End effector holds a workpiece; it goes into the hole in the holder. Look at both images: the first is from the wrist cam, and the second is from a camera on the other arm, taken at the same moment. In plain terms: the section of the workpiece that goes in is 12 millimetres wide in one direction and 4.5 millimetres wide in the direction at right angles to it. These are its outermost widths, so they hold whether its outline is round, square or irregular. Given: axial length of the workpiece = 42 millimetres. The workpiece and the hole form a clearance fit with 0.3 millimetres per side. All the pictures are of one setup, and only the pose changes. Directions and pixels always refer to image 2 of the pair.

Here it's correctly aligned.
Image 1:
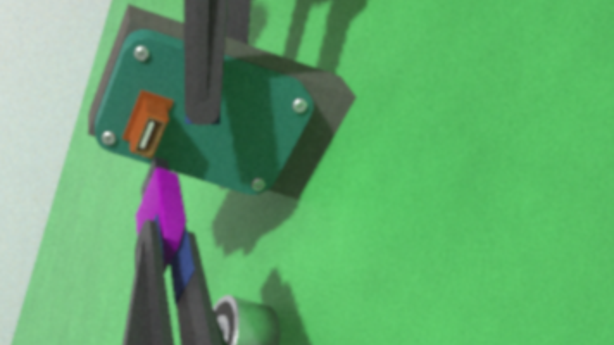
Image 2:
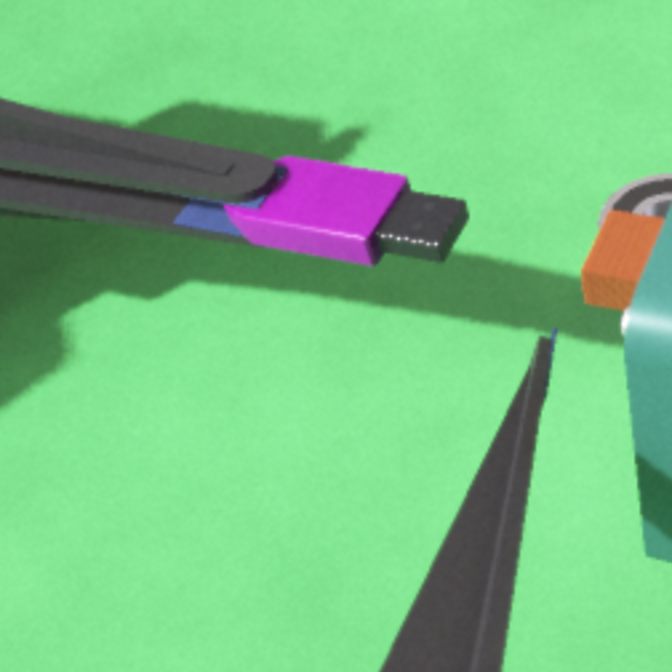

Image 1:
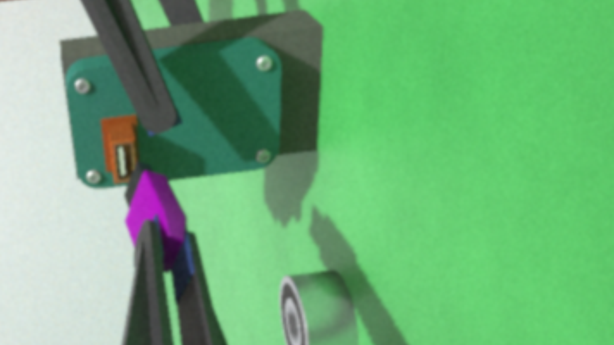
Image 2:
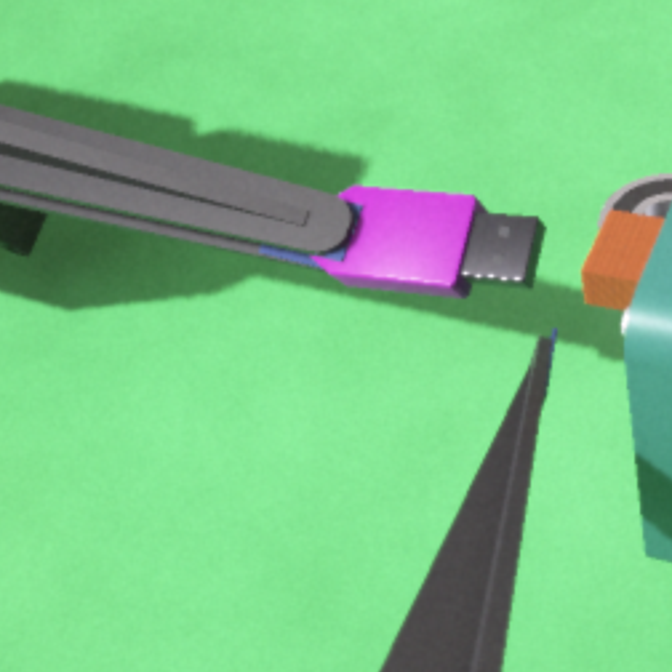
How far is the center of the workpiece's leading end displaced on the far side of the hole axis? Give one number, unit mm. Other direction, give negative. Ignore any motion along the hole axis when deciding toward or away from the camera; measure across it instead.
2

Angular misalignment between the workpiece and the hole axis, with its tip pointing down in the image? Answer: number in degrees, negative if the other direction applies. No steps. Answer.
-4

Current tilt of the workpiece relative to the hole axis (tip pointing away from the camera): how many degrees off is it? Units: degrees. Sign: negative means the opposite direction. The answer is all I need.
-3
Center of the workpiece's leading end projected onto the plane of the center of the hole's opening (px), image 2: [598, 264]

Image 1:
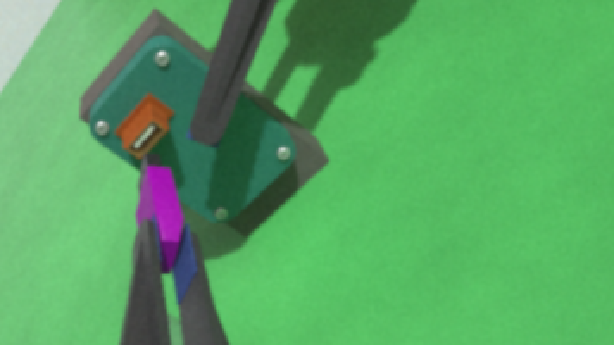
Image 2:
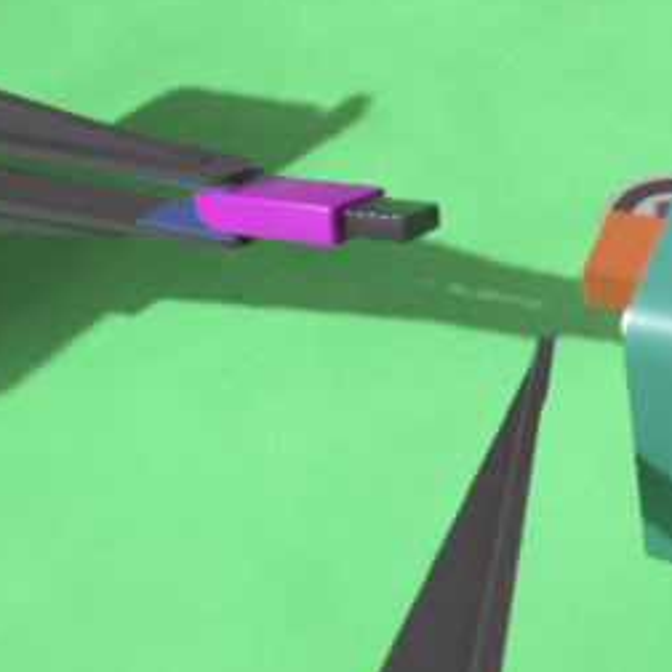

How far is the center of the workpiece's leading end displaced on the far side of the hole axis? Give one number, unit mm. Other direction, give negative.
-4

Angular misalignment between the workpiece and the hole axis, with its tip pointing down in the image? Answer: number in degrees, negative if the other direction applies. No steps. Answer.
-3

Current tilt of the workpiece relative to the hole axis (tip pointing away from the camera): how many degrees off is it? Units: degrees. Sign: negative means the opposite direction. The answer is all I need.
-3
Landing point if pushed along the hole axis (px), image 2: [588, 251]

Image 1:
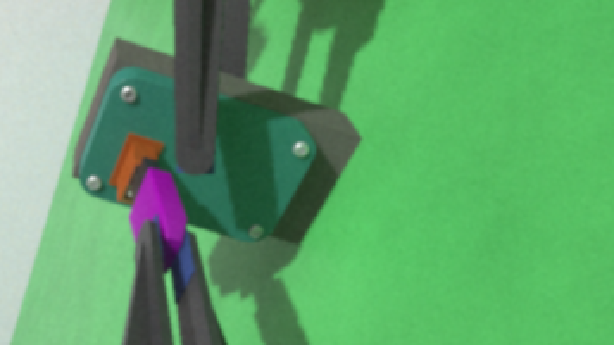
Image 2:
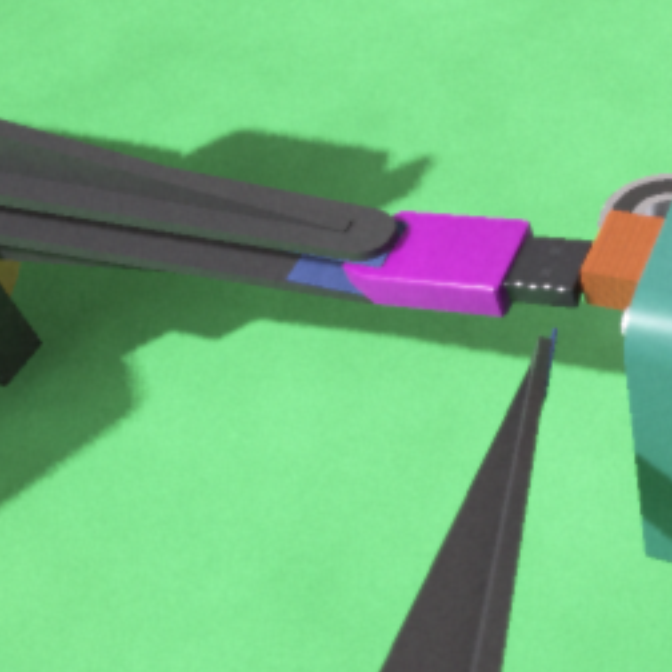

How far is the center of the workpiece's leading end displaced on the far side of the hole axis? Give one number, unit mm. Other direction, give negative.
-3

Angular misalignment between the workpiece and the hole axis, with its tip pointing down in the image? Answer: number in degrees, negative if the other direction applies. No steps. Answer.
-5

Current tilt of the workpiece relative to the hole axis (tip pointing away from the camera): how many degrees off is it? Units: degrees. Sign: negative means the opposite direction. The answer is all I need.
-2
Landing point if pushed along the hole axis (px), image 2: [588, 274]
